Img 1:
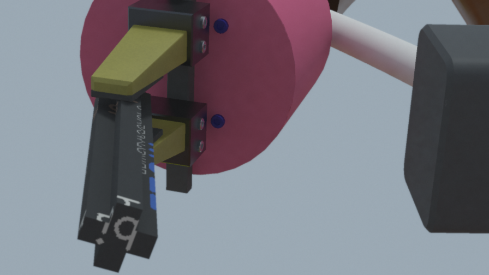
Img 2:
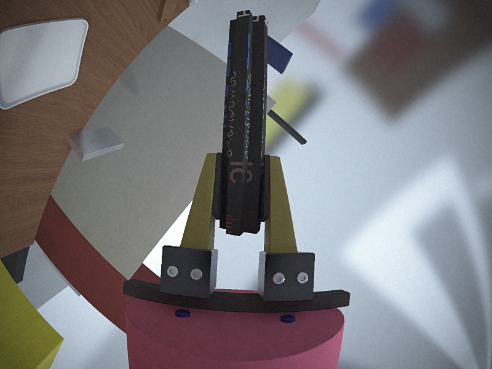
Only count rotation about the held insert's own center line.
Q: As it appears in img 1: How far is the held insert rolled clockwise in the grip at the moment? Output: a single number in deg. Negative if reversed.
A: 19
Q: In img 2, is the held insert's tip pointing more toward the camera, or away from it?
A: away
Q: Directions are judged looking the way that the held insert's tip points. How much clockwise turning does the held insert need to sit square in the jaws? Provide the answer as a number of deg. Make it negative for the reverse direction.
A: 19
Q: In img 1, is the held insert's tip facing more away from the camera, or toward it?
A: toward
